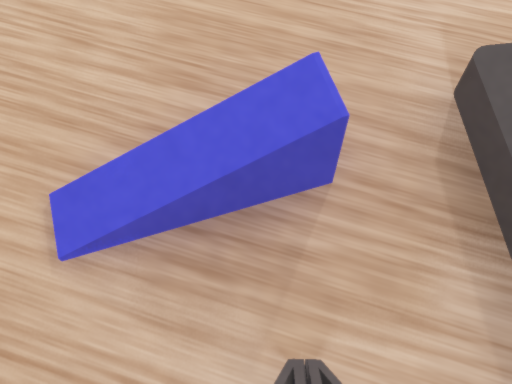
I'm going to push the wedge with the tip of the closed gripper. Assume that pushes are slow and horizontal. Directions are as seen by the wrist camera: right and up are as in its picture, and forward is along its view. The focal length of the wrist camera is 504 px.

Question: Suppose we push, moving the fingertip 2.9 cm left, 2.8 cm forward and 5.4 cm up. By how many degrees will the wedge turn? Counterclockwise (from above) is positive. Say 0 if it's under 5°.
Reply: -25

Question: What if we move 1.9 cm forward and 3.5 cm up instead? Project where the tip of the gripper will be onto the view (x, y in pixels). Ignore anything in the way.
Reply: (298, 232)

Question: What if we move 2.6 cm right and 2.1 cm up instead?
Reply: (404, 290)
